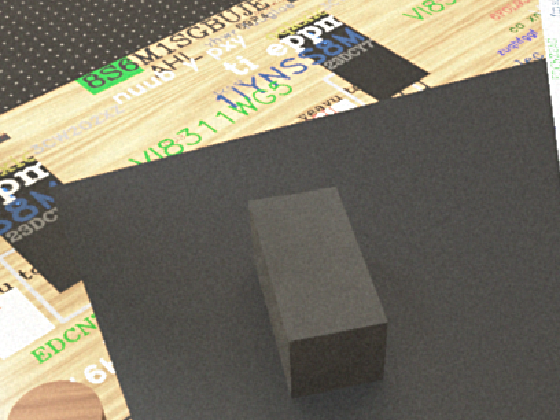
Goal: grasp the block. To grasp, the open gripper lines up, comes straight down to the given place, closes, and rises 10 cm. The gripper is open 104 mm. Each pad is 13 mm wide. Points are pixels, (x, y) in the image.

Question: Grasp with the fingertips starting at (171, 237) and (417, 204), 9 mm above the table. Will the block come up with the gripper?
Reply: Yes
